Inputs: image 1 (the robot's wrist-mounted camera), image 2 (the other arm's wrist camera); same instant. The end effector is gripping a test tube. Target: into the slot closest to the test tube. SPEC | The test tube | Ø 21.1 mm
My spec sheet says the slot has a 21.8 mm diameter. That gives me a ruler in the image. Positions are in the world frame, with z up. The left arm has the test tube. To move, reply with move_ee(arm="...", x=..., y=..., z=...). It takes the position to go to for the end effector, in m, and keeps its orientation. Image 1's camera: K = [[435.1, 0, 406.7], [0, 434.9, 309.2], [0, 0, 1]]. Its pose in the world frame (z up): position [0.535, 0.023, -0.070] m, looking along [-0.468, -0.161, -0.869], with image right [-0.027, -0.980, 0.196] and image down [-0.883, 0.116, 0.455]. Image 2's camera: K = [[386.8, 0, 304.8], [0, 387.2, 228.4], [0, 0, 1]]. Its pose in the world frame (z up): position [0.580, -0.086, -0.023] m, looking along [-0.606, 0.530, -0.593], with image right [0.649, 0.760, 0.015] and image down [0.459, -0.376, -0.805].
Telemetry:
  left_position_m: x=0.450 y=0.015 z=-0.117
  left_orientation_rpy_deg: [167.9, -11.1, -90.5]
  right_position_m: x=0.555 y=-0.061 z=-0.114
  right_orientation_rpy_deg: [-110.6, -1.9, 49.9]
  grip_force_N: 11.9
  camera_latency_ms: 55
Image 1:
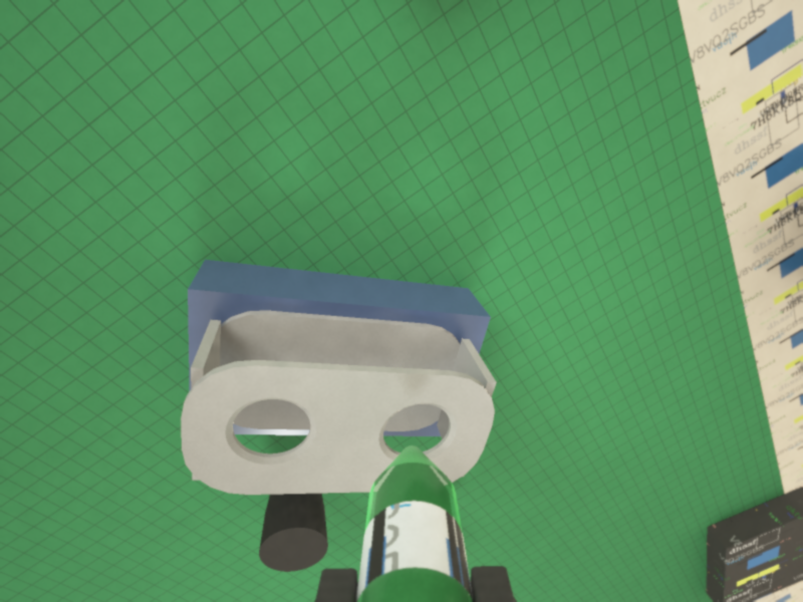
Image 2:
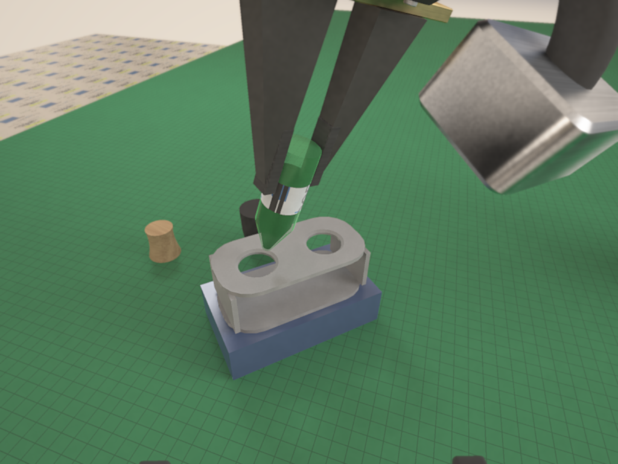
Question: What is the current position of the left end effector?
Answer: x=0.450 y=0.015 z=-0.117
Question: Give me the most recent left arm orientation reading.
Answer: [167.9, -11.1, -90.5]
